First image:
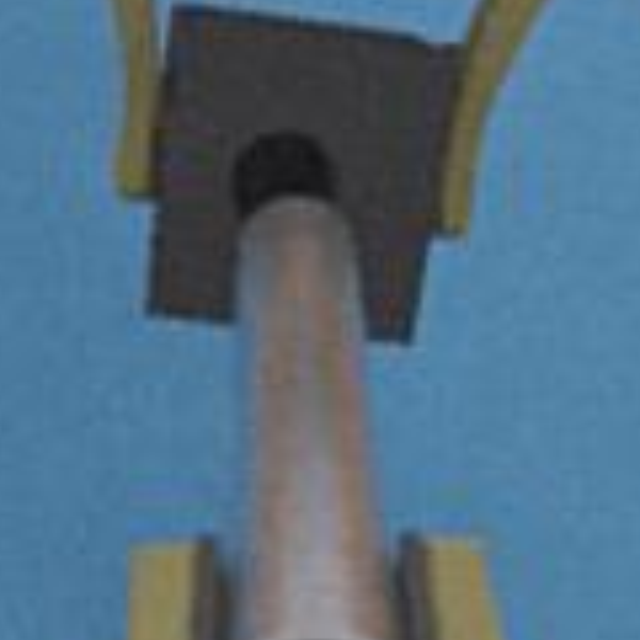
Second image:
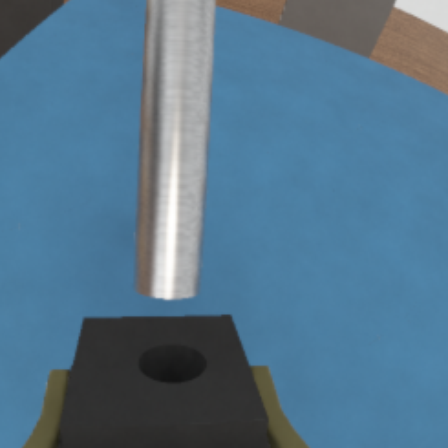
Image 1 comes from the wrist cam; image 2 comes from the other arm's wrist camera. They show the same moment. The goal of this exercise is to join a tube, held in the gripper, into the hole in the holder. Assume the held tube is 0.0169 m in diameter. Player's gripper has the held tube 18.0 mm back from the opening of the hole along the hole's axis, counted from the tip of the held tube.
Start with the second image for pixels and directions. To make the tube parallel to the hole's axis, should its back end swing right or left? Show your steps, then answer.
Leading end at [166, 289]
50 mm back along its center line: [176, 85]
If it were straight, that would be at [168, 81]
The difference has a component of 8.7 px right
At about 4.35 px/mm, that's 8.7 / 4.35 = 2.0 mm
Its back end leans asin(2.0 / 50) = 2° that way, so its leading end points left
=> Left
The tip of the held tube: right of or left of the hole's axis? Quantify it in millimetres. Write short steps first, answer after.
Leading end at [166, 289], hole at [172, 362]
Gap along the axis ≈ 18.0 mm
Pushed straight in, it lands at [166, 349]
Its miss has a component of 6.1 px left
Scale that way ≈ 3.84 px/mm
Offset = 6.1 / 3.84 = 1.6 mm
=> 1.6 mm left
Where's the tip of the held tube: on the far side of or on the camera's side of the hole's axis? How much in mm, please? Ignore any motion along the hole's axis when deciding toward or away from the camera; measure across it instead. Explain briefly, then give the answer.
The second image: leading end at [166, 289], hole at [172, 362]
The first image: leading end at [296, 249], hole at [284, 183]
Let g be the gap along the axis, d the offset away from the second image's camera, and s the offset to the right in the second image
s ≈ -1.6 mm
In the second image it looks 18.2 mm out along the axis: 0.82 g + 0.57 d = 18.2
In the first image it looks 9.8 mm out along the axis: 0.23 g + 0.82 d - 0.52 s = 9.8
Solving: g = 18.1 mm, d = 5.9 mm
=> 5.9 mm to the far side
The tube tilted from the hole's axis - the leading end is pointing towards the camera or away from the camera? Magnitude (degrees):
10 deg towards
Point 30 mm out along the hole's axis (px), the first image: [302, 229]
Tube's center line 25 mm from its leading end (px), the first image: [299, 328]
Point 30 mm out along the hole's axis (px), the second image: [174, 252]
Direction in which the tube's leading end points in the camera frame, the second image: [-0.05, 0.98, 0.18]
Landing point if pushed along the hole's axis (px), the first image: [286, 220]
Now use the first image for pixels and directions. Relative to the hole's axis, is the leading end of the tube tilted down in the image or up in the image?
Up
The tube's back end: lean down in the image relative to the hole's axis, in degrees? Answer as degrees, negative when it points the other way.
+9
